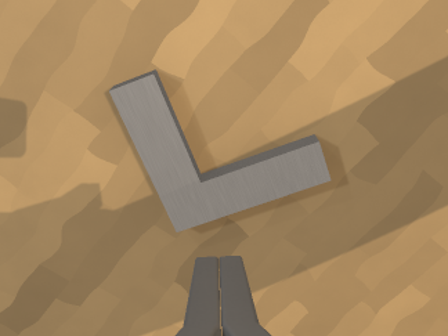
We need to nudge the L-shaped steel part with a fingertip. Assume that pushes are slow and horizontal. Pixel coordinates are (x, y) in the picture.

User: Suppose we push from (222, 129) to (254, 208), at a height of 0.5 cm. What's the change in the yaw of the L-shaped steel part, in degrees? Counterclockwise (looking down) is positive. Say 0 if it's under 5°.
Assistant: -21
